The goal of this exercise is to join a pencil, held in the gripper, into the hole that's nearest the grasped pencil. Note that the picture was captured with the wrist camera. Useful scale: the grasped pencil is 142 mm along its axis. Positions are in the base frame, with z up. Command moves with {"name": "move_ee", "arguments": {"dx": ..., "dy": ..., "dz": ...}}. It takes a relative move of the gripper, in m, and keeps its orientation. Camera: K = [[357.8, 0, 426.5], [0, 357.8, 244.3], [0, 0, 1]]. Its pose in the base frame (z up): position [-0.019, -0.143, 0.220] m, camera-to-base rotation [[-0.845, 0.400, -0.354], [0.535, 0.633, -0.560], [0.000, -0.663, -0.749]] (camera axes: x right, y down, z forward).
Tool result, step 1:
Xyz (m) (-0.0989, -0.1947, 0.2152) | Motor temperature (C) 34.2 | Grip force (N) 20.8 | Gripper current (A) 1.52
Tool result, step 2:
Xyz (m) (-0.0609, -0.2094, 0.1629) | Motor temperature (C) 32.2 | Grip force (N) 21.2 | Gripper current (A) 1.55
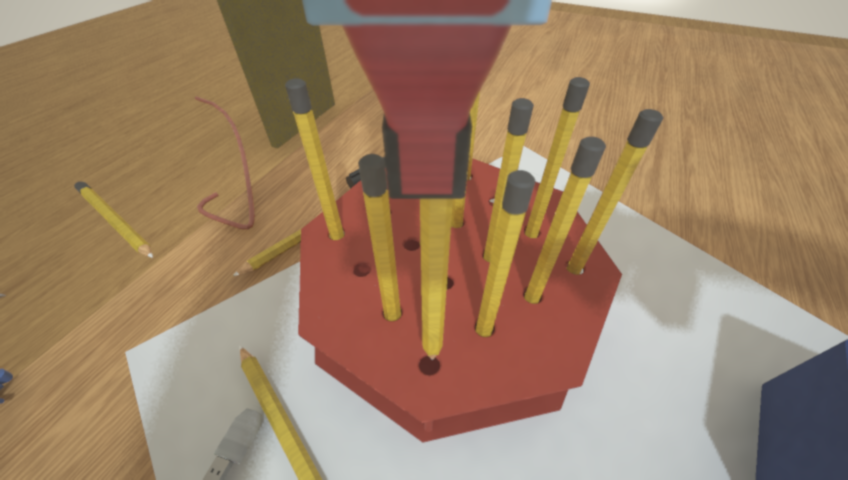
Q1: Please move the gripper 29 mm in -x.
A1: {"name": "move_ee", "arguments": {"dx": -0.0290, "dy": 0.0000, "dz": 0.0000}}

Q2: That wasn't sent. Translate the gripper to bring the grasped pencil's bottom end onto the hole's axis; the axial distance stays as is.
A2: {"name": "move_ee", "arguments": {"dx": 0.0021, "dy": 0.0005, "dz": 0.0000}}
